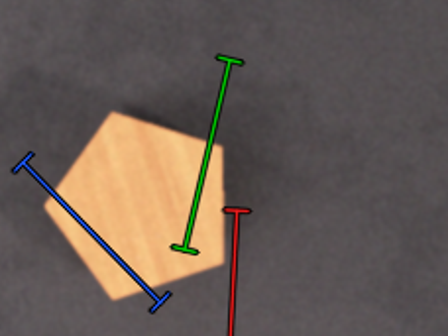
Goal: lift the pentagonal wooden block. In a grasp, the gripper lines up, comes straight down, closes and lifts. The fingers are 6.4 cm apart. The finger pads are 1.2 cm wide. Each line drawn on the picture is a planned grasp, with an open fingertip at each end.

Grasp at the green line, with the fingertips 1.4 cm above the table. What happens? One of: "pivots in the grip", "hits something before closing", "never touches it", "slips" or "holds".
hits something before closing
